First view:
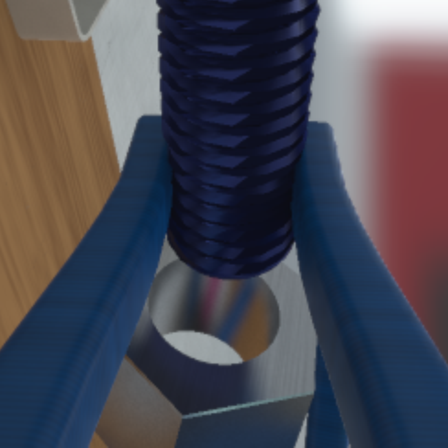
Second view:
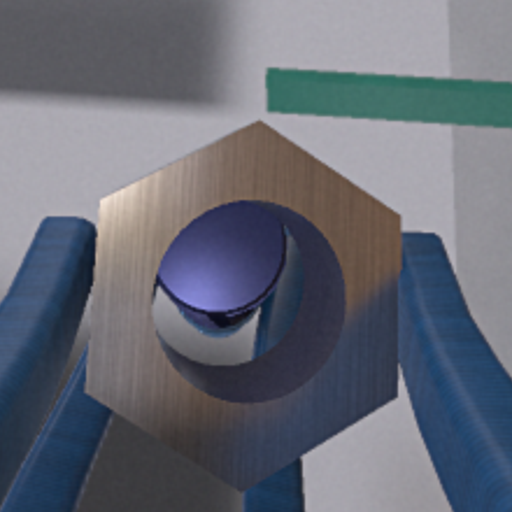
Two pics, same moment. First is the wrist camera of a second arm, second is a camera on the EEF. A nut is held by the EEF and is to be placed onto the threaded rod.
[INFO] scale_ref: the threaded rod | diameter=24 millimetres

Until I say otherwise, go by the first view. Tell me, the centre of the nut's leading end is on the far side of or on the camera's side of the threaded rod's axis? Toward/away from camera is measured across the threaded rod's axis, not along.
Camera's side
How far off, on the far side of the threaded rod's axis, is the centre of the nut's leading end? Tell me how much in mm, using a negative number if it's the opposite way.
-7
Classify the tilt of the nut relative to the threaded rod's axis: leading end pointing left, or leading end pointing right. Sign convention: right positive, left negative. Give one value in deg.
11
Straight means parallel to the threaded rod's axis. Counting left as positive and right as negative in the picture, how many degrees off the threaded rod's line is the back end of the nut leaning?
11°
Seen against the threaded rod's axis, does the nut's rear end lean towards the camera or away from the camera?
Towards
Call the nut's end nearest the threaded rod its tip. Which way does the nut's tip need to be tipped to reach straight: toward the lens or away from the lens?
Toward the lens, by 9°.
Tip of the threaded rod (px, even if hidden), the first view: (232, 227)
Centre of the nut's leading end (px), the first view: (214, 303)
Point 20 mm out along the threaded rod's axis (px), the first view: (230, 299)
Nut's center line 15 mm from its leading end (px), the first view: (198, 364)
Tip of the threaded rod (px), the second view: (217, 242)
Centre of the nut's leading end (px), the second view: (224, 280)
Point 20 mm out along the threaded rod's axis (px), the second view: (217, 225)
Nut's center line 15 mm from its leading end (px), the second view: (243, 294)
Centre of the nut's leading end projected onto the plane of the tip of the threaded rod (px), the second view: (224, 286)
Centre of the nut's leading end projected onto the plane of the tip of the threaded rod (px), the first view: (215, 257)
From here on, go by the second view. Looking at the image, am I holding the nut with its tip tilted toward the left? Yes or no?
Yes
